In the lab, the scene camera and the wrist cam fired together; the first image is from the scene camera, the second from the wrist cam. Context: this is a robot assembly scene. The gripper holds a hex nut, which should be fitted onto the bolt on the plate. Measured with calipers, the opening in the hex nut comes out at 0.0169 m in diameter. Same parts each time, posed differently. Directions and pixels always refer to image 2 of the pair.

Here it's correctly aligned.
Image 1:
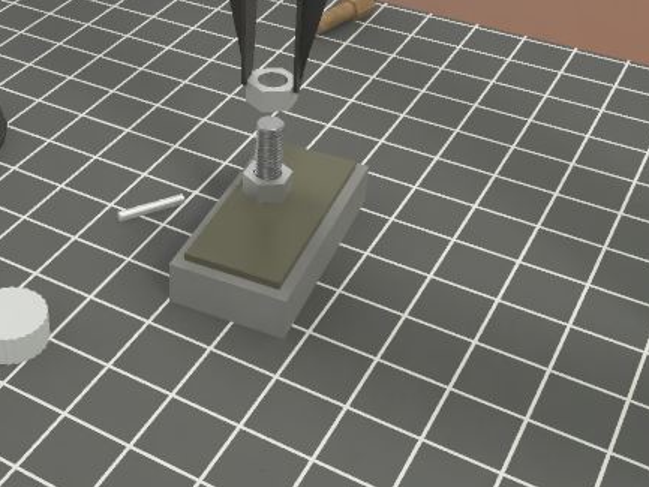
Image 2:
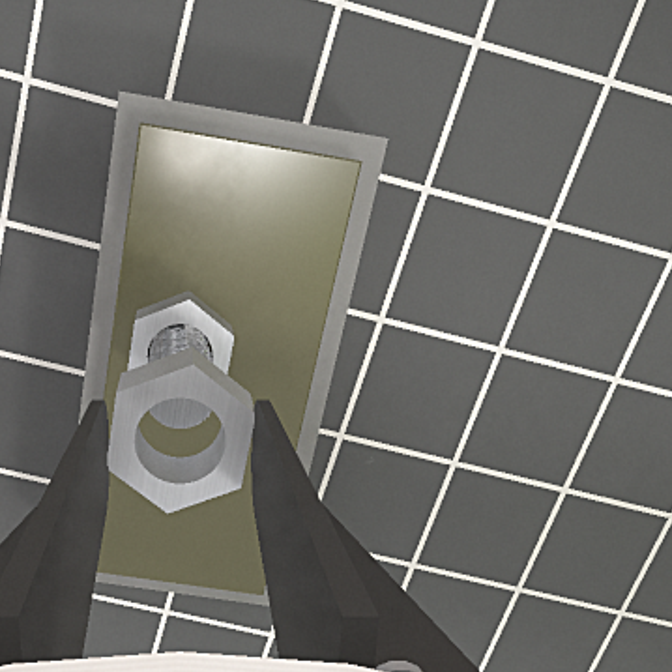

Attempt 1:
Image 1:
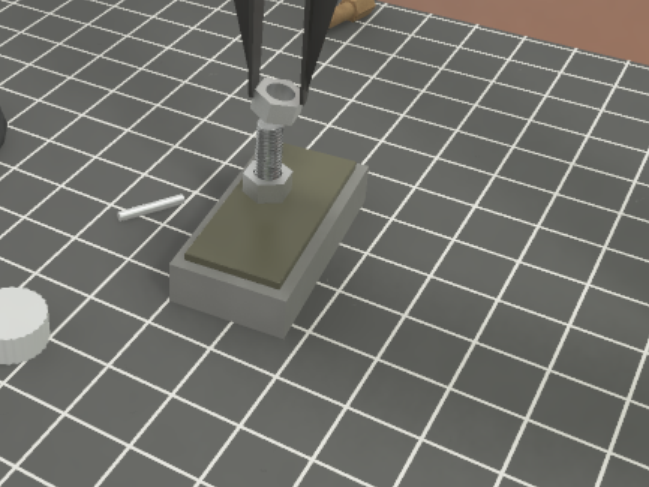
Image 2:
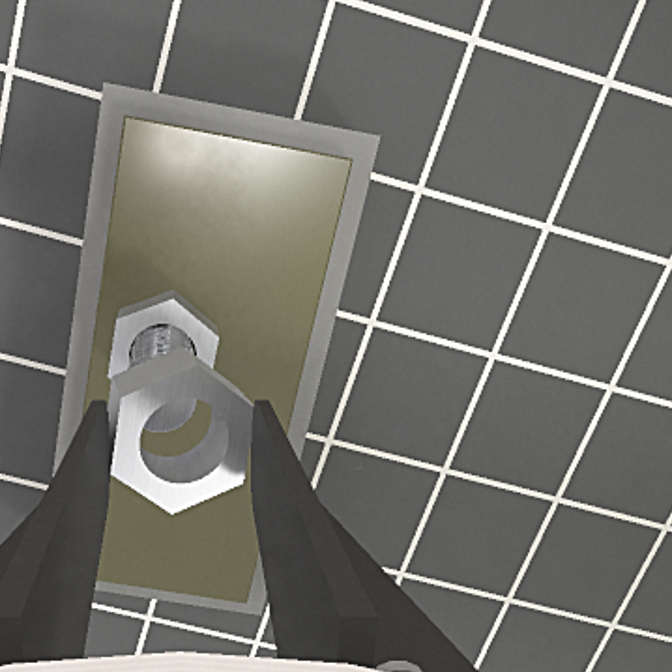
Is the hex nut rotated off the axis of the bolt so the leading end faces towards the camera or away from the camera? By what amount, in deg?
Towards, 0.5 deg
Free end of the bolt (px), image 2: (159, 398)
